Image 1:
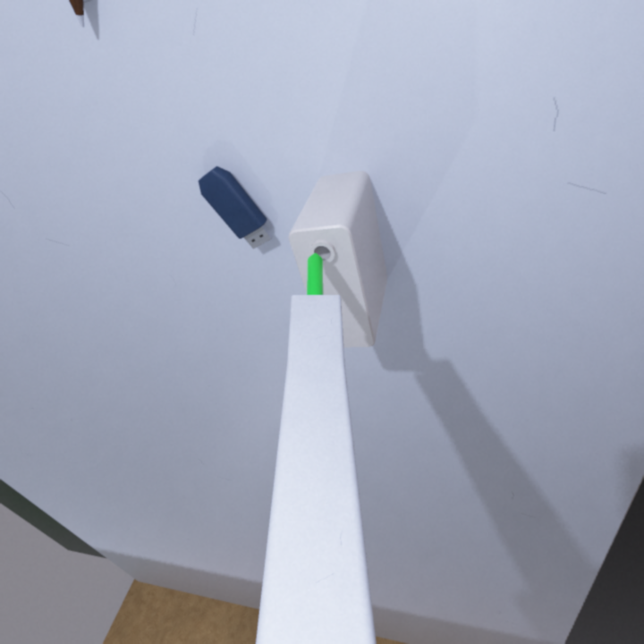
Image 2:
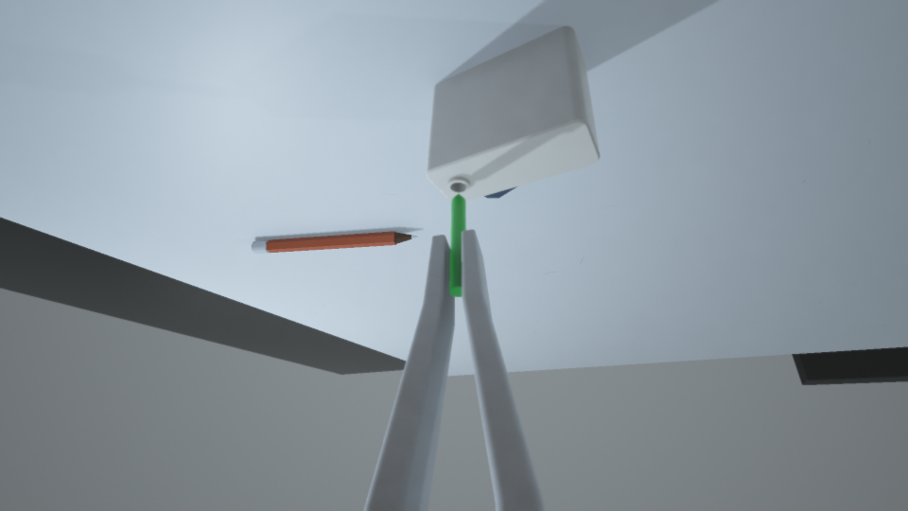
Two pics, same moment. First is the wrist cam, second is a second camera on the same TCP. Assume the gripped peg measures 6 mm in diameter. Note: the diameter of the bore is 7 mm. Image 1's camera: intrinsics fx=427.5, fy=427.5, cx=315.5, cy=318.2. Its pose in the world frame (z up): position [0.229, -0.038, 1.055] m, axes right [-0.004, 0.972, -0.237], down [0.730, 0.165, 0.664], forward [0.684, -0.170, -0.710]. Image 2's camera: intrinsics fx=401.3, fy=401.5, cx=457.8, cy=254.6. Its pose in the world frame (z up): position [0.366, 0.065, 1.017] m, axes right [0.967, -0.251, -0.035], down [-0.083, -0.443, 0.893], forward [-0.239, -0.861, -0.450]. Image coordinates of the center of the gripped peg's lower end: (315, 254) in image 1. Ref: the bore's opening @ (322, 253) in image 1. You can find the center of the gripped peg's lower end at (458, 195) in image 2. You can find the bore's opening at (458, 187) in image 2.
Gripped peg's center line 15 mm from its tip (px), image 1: (315, 280)
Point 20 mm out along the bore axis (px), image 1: (310, 283)
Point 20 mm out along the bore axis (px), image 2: (456, 228)
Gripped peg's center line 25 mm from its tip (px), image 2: (458, 238)
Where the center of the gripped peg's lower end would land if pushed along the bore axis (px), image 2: (458, 190)
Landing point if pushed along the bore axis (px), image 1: (316, 251)

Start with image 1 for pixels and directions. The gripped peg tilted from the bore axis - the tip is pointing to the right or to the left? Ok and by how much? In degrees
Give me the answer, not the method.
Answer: Left, 15 degrees

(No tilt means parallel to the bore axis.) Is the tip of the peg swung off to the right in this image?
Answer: No.

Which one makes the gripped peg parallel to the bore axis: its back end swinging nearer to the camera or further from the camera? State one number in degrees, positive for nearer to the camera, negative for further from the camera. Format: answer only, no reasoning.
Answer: +1

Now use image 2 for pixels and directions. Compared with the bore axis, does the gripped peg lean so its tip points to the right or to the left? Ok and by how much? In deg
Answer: Left, 2 degrees
